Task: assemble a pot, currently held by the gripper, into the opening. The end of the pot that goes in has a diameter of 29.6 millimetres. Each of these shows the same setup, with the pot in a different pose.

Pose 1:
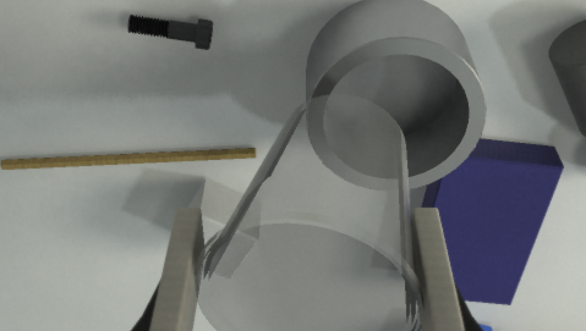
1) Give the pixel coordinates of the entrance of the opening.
(396, 119)

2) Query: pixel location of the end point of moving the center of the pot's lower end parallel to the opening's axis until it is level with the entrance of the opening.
(341, 121)

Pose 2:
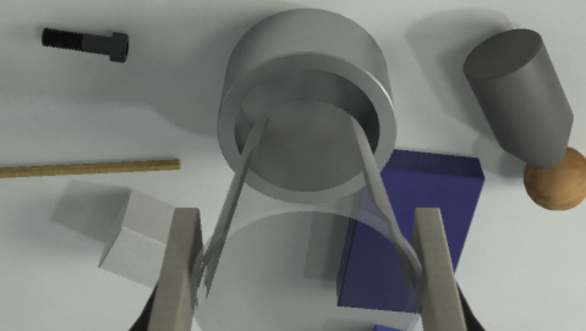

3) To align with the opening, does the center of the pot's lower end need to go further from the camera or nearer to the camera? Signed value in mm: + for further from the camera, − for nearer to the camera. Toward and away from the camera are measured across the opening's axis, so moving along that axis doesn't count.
0

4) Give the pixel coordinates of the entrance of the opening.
(307, 133)

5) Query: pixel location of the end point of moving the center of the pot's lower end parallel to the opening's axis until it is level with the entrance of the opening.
(307, 133)

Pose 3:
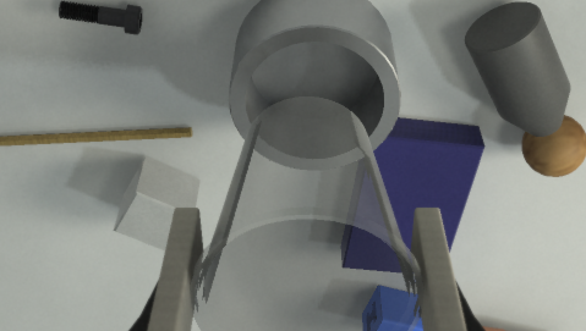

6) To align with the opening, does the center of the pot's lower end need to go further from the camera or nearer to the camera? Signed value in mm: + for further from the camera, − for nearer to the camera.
1

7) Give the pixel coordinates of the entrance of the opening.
(314, 103)

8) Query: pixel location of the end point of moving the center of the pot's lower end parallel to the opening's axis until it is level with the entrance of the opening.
(307, 101)

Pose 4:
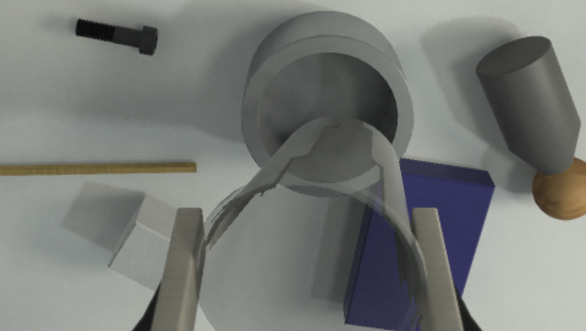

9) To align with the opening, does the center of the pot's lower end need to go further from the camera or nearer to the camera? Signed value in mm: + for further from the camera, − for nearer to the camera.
-7

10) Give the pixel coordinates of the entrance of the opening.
(327, 120)

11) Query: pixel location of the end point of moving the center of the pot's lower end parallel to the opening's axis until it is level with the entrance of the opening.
(336, 145)

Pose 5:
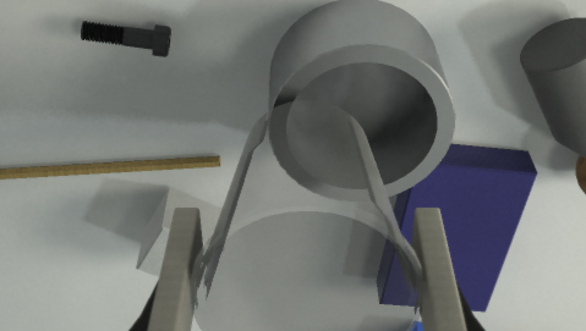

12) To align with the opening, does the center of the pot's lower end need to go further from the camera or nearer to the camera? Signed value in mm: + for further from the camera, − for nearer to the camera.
-4

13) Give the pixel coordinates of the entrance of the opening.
(361, 129)

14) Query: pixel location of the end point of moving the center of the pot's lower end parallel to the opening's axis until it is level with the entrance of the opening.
(306, 147)

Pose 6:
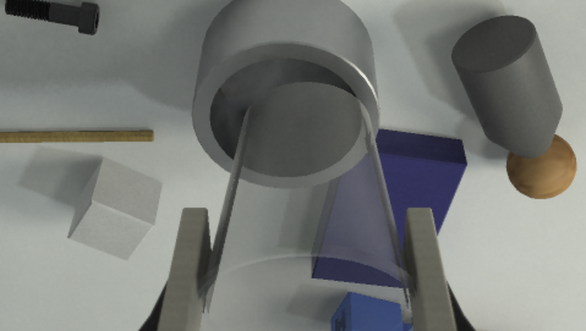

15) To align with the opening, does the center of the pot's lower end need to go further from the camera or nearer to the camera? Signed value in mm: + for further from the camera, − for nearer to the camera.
2

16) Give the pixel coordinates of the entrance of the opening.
(285, 121)

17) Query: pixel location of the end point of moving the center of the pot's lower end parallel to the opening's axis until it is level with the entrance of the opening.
(307, 116)

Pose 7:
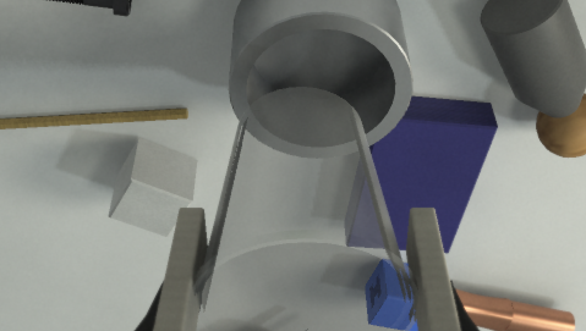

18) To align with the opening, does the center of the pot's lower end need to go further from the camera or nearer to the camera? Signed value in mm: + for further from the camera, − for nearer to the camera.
-3

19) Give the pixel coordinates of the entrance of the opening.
(321, 92)

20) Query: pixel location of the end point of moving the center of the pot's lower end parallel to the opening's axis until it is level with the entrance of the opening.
(299, 103)

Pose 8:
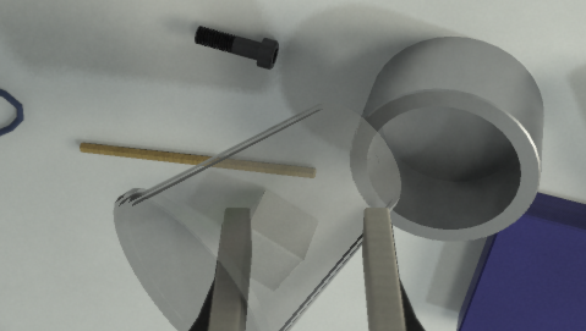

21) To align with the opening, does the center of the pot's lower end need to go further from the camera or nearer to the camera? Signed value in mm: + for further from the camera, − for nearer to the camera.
3

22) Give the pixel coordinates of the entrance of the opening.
(441, 171)

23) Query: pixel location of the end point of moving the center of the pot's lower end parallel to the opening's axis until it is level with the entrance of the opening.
(357, 138)
